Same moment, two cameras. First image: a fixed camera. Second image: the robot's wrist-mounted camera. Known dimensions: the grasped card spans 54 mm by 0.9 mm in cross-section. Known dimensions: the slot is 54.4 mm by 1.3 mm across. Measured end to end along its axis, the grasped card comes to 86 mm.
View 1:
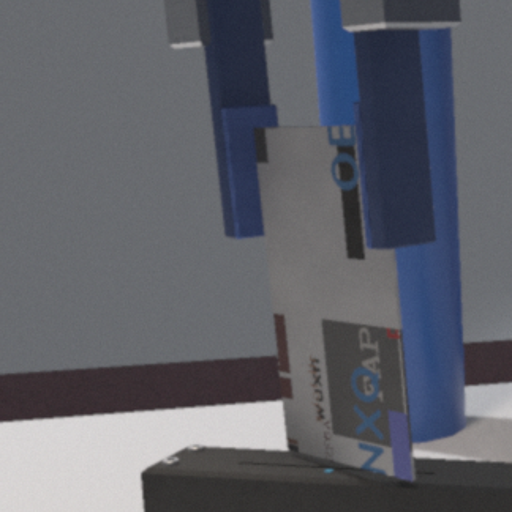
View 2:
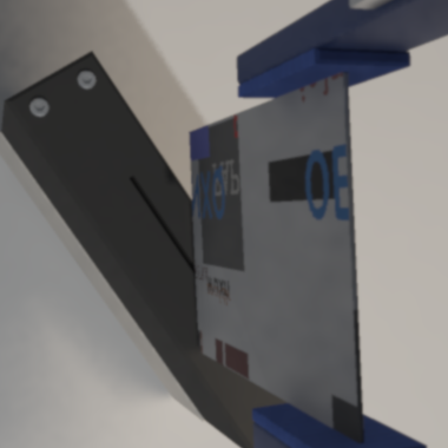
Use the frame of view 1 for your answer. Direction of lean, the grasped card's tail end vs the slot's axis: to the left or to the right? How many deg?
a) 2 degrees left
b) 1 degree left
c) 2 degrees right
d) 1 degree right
a
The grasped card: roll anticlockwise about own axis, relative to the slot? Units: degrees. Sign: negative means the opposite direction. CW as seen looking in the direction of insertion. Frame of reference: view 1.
-31
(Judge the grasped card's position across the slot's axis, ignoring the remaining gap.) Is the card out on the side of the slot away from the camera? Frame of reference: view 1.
No
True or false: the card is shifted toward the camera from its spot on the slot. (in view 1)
True
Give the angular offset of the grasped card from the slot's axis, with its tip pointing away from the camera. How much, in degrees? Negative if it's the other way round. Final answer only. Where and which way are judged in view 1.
-1
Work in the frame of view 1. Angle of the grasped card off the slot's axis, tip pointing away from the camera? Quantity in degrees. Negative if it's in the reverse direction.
-1
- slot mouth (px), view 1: [334, 468]
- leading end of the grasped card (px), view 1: [348, 464]
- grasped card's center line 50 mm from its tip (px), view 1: [329, 271]
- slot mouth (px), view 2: [193, 268]
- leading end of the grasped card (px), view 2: [195, 241]
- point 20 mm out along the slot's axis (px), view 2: [215, 269]
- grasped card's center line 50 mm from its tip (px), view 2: [266, 249]
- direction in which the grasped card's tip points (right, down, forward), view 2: [-0.40, 0.01, 0.92]
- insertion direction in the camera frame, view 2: [-0.38, 0.05, 0.93]
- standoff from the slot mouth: 2.3 mm
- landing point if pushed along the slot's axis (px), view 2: [193, 241]
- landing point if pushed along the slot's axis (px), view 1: [348, 473]
